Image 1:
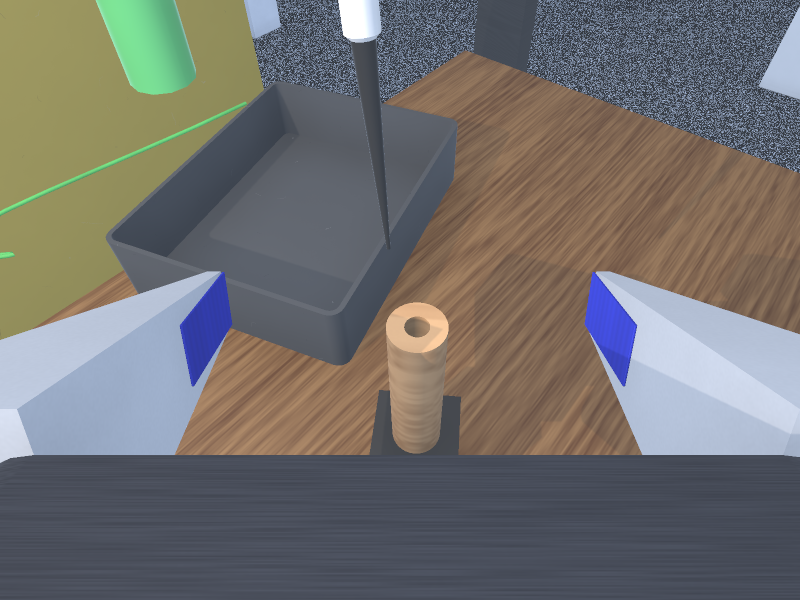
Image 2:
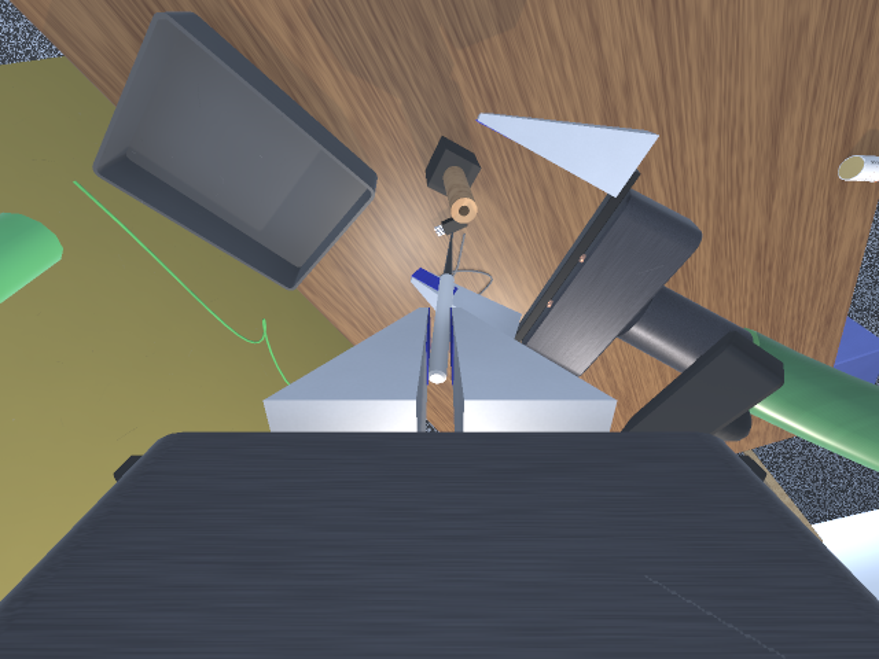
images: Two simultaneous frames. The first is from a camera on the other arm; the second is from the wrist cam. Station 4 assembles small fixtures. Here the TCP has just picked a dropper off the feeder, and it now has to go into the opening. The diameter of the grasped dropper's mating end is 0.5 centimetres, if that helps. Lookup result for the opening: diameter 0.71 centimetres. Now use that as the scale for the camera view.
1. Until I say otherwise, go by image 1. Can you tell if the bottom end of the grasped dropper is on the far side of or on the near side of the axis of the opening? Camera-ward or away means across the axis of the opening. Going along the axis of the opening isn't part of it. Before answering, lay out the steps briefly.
Image 1: tip at [388, 248], opening at [417, 326]
Image 2: tip at [452, 232], opening at [464, 210]
Let g be the gap along the axis, d the offset away from image 1's camera, and s the offset to the right in image 1
s ≈ -7.0 mm
In image 1 it looks 19.4 mm out along the axis: 0.6 g + 0.8 d + 0.03 s = 19.4
In image 2 it looks 9.7 mm out along the axis: 0.42 g - 0.58 d - 0.7 s = 9.7
Solving: g = 22.2 mm, d = 7.8 mm
=> far side
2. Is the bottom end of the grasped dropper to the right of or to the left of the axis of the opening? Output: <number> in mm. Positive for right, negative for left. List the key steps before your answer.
Tip at [388, 248], opening at [417, 326]
Gap along the axis ≈ 22.3 mm
Pushed straight in, it lands at [391, 304]
Its miss has a component of 25.5 px left
Scale that way ≈ 3.63 px/mm
Offset = 25.5 / 3.63 = 7.0 mm
=> -7.0
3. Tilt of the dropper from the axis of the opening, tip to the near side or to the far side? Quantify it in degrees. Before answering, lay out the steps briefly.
Tip at [388, 248]
50 mm back along its center line: [362, 36]
If it were straight, that would be at [379, 50]
The difference has a component of 17.3 px to the far side
At about 2.58 px/mm, that's 17.3 / 2.58 = 6.7 mm
Its back end leans asin(6.7 / 50) = 8° that way, so its tip points to the near side
=> 8° to the near side
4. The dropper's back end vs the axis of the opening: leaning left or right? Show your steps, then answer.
Tip at [388, 248]
50 mm back along its center line: [362, 36]
If it were straight, that would be at [379, 50]
The difference has a component of 17.1 px left
At about 5.46 px/mm, that's 17.1 / 5.46 = 3.1 mm
Its back end leans asin(3.1 / 50) = 4° that way, so its tip points right
=> left
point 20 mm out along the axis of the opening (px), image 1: [417, 277]
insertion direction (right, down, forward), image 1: [0.01, 0.64, 0.77]
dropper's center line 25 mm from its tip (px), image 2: [449, 253]
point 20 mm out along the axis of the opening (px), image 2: [468, 224]
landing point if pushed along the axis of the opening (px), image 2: [448, 216]
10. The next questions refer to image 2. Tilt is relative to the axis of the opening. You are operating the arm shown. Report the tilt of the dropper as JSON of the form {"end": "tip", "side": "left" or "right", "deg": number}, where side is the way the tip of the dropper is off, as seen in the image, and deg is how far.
{"end": "tip", "side": "right", "deg": 8}
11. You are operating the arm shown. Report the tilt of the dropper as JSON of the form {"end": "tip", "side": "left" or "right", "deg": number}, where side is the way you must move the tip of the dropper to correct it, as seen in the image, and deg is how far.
{"end": "tip", "side": "left", "deg": 8}
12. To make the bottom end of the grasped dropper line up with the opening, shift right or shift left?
right
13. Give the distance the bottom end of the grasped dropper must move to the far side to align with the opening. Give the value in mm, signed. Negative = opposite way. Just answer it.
-1.0
